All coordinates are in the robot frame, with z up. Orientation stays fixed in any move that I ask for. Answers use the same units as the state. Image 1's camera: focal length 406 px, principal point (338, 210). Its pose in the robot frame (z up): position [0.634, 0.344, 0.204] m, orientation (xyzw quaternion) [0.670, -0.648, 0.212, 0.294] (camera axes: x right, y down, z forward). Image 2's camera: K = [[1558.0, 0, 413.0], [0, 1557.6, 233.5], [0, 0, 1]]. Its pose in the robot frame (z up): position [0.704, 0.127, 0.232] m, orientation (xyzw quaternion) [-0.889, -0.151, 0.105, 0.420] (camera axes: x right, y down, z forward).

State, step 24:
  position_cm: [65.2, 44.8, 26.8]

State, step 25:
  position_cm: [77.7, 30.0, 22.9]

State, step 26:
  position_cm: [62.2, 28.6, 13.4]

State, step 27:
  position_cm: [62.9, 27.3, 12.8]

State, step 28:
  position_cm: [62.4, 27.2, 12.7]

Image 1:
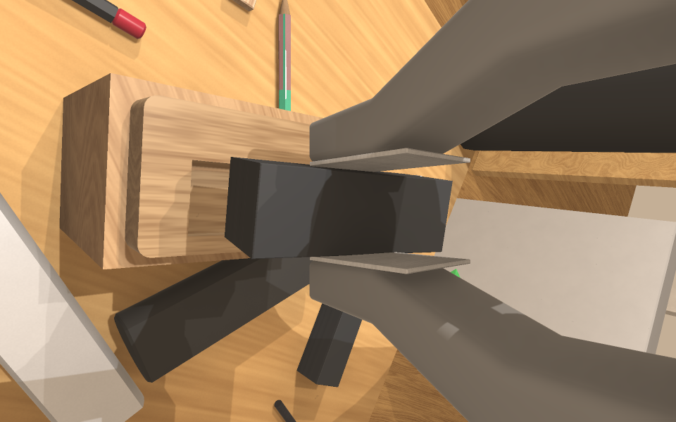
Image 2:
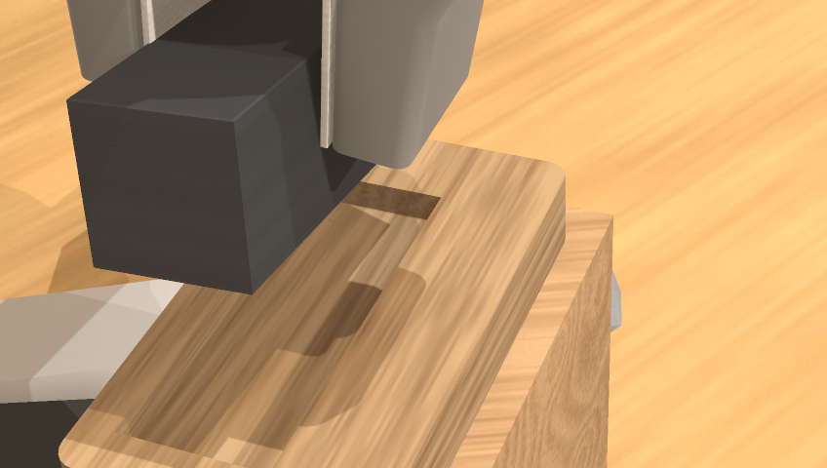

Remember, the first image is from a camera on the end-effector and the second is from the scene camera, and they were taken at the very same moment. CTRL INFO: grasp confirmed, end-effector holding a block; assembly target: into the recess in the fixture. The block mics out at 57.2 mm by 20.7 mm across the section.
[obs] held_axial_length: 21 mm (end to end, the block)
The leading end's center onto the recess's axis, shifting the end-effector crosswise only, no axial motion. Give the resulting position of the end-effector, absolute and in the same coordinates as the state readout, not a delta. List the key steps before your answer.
Now at [62.4, 27.2, 12.7]
Move by [-0.2, 0.1, 0.0]
x: 62.4 - 0.2 = 62.2
y: 27.2 + 0.1 = 27.3
z: 12.7 + 0.0 = 12.7
So: [62.2, 27.3, 12.7]
